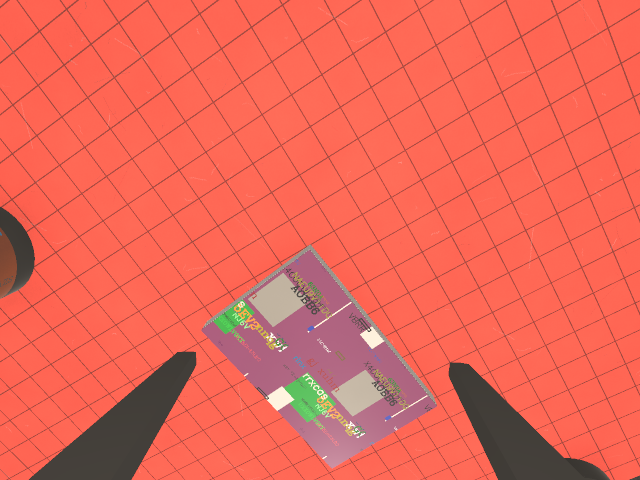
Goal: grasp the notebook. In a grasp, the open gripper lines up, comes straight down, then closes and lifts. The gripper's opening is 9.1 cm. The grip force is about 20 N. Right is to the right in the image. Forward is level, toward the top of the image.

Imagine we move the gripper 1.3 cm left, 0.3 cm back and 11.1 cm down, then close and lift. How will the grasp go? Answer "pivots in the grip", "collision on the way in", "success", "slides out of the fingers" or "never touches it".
slides out of the fingers
